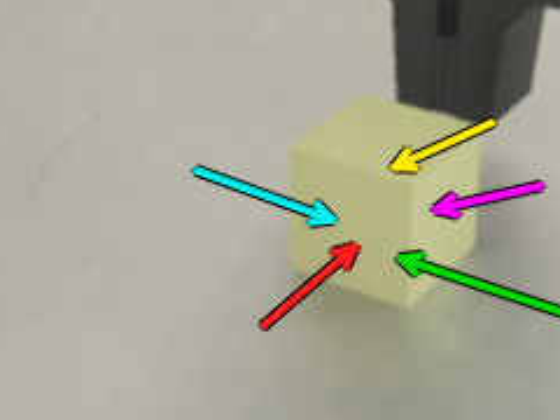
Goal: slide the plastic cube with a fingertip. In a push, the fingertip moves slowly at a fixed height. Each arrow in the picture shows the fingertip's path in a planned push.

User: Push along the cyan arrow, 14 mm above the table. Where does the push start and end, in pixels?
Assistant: From (196, 170) to (331, 219)

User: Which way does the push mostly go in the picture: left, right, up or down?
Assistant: right

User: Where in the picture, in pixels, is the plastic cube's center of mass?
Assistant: (384, 198)

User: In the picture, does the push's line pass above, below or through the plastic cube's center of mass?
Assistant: Below it

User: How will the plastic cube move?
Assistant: It slides, and turns counterclockwise by about 25° (seen from above).
